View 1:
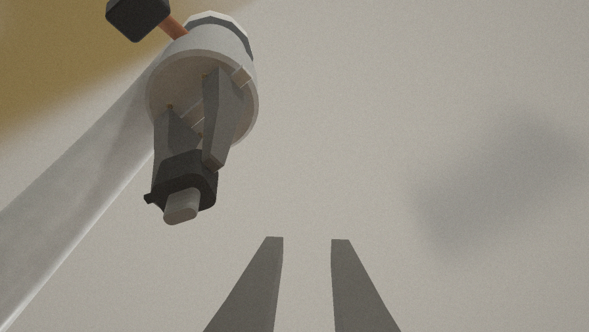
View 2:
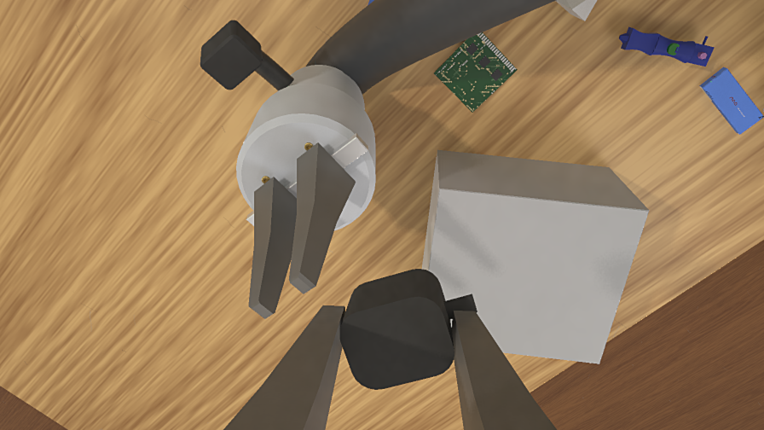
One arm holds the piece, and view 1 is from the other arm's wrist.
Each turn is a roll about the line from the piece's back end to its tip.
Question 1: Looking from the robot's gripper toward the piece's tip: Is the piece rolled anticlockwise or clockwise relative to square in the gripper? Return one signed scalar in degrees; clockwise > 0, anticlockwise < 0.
-19
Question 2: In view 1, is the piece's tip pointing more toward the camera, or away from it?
Toward
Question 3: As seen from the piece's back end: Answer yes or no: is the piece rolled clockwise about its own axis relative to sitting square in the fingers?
No
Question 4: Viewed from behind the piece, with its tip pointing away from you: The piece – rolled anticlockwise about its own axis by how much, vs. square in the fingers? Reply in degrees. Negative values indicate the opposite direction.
+19
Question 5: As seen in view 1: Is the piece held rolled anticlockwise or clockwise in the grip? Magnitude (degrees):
Clockwise, 19°
